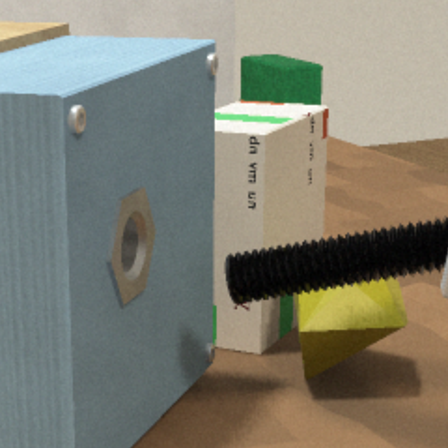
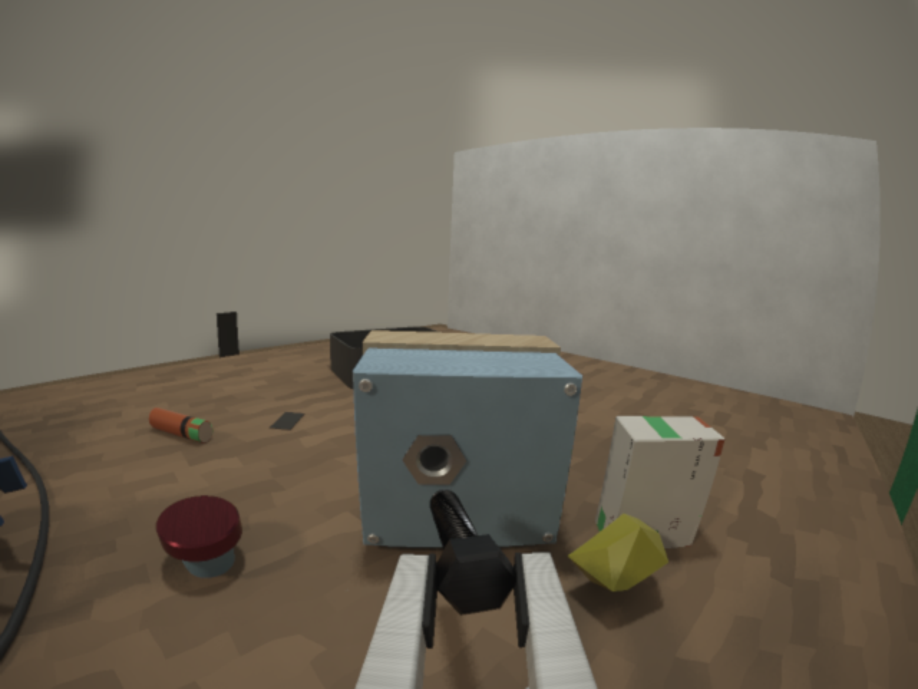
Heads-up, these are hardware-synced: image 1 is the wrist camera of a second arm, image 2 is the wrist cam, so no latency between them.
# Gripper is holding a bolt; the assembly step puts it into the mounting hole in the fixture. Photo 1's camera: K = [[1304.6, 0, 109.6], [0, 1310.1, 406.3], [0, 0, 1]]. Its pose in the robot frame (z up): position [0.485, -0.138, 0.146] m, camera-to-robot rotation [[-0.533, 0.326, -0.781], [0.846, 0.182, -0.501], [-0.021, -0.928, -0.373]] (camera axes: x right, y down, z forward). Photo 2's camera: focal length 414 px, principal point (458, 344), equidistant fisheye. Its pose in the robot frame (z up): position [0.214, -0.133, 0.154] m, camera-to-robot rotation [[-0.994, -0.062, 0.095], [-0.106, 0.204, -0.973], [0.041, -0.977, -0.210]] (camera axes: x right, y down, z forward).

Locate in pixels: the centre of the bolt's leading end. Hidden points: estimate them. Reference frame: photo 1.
(232, 279)

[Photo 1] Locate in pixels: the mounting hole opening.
(134, 245)

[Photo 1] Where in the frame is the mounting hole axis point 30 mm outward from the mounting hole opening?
(261, 256)

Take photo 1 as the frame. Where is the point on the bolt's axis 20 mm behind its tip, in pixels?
(319, 264)

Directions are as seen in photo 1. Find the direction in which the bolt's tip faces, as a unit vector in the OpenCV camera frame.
[-0.93, 0.13, 0.34]

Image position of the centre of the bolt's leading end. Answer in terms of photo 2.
(444, 502)

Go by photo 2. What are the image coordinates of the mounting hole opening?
(434, 460)

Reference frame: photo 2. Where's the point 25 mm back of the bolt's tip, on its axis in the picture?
(455, 528)

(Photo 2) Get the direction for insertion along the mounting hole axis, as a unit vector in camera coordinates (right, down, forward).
[-0.06, -0.21, 0.98]

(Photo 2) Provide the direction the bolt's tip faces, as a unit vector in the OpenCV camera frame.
[-0.18, 0.01, 0.98]

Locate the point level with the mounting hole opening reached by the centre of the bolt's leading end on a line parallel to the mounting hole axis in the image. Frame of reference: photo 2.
(442, 474)

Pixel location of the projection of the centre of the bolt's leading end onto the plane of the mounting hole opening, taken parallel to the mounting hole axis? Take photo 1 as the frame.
(140, 270)

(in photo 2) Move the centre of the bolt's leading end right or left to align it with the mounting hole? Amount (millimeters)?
3.4 mm left

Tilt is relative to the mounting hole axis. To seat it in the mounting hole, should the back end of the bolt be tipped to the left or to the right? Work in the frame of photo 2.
left

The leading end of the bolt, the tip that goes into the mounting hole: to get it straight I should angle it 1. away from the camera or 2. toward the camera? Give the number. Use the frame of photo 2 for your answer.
2

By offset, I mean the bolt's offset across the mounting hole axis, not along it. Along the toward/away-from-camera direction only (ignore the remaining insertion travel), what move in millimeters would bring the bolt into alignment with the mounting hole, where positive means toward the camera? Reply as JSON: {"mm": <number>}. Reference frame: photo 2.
{"mm": 7.1}

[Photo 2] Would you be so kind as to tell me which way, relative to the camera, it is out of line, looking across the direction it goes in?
Away from the camera

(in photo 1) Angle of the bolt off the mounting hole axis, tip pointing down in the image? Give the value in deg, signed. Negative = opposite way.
14.4

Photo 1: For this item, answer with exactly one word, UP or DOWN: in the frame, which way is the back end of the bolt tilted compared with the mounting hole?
UP

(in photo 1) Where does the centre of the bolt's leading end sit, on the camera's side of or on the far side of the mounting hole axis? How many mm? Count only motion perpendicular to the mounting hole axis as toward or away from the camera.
5.6 mm to the far side

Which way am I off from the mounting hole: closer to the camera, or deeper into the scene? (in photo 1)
Deeper into the scene.
